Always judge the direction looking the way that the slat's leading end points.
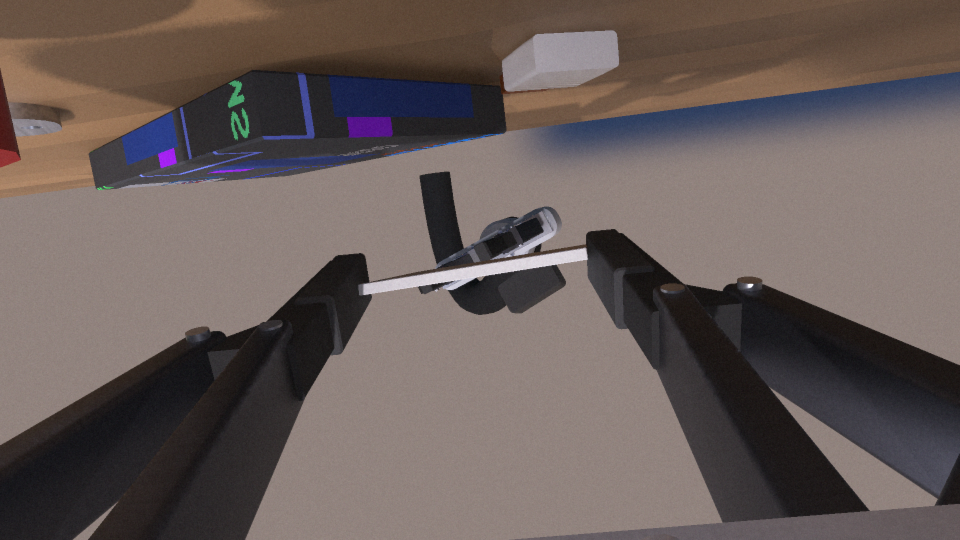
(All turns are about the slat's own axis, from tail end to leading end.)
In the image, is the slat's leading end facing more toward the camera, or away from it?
Away
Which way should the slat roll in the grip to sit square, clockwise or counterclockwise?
Clockwise
